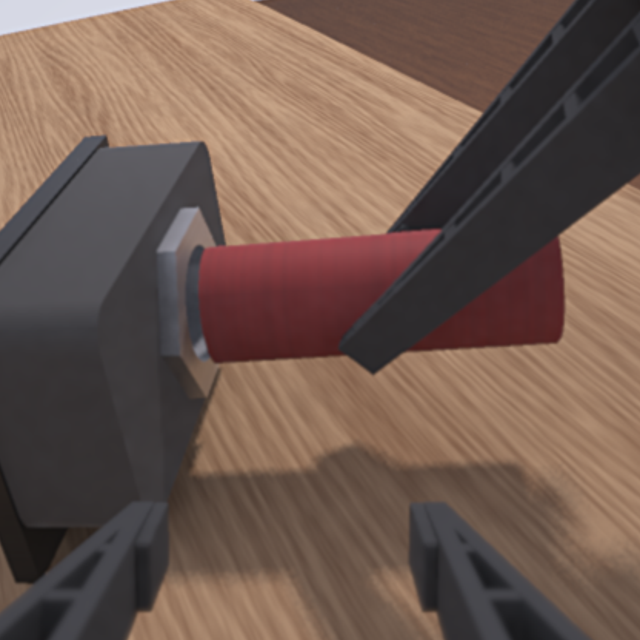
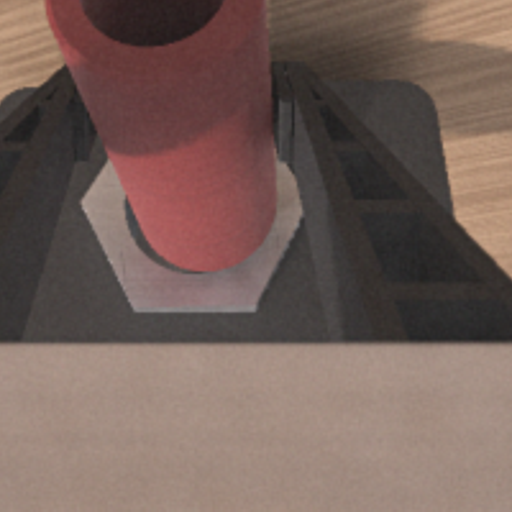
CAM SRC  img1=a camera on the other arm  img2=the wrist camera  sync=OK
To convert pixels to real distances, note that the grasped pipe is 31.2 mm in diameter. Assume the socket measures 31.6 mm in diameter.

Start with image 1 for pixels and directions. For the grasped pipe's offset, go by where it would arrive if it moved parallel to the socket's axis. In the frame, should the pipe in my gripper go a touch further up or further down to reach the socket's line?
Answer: up

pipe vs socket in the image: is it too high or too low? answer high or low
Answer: low

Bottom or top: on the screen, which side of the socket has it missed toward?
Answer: bottom

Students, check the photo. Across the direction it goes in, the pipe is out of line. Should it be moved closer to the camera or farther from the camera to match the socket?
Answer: Farther

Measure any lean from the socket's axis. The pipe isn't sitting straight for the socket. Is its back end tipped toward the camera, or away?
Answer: Away

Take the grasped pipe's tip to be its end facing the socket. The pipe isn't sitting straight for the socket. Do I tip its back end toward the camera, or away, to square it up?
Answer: Toward

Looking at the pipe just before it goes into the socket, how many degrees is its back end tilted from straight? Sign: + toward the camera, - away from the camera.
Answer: -2°
